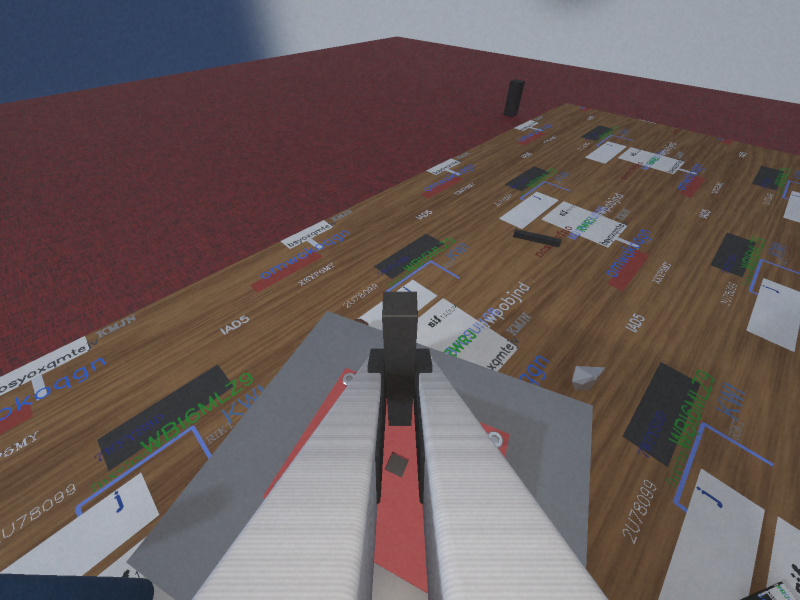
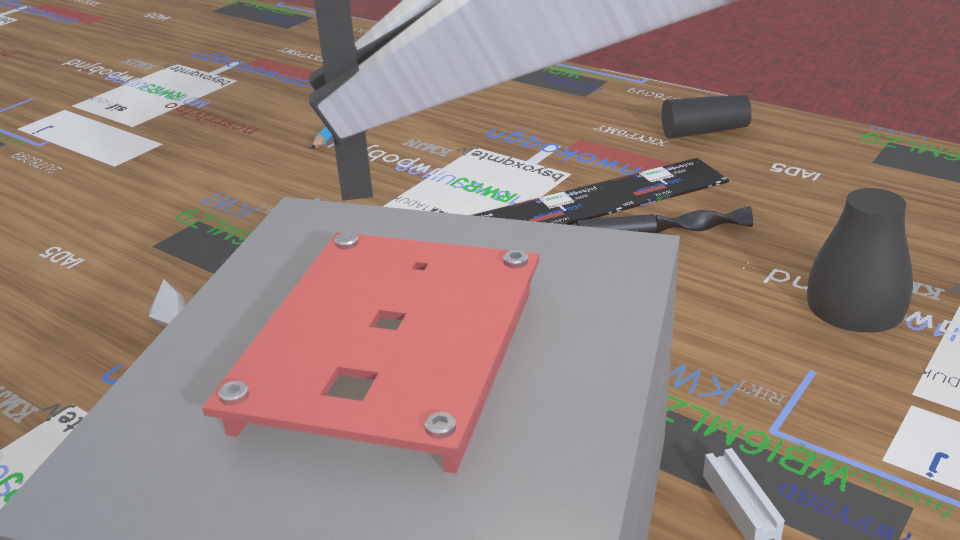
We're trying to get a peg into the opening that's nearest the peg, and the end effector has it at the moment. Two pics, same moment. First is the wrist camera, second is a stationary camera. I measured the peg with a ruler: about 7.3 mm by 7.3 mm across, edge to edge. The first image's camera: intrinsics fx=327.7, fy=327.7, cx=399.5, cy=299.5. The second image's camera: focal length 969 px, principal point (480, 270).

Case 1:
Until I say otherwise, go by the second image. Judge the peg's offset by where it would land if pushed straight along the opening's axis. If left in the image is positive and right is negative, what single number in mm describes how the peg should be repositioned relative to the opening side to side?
-3.6 mm
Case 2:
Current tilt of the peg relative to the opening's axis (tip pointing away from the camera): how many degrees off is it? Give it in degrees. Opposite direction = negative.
0
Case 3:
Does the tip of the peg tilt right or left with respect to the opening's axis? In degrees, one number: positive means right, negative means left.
0
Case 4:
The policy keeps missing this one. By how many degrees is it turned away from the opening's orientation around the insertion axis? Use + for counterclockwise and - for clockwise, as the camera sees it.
24°
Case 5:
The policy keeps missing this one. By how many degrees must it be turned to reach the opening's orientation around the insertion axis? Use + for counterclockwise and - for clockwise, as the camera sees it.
-24°
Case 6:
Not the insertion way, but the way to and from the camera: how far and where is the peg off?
1.3 mm too far from the camera
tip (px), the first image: (399, 415)
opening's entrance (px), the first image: (396, 464)
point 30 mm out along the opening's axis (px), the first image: (396, 435)
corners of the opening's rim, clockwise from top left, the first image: (392, 451), (409, 459), (401, 477), (384, 469)
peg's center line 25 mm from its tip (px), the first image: (399, 375)
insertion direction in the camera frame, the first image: [0.00, 0.69, 0.72]
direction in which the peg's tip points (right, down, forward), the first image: [0.00, 0.69, 0.72]
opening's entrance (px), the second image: (387, 319)
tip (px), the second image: (357, 192)
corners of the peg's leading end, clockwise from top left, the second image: (341, 186), (371, 183), (373, 197), (342, 201)
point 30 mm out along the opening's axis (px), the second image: (375, 219)
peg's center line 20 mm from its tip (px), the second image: (346, 114)
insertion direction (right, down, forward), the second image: [0.05, 0.84, 0.54]
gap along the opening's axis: 37.2 mm
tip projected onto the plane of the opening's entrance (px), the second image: (373, 318)
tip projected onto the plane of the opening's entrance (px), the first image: (399, 454)
